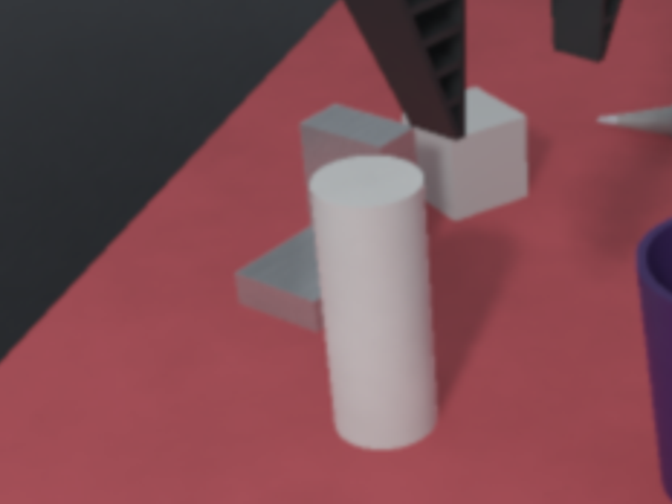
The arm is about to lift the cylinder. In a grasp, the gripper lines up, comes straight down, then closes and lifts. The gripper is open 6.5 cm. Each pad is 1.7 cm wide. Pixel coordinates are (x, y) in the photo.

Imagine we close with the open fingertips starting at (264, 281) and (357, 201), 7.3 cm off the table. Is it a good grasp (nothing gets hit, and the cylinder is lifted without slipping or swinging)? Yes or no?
No
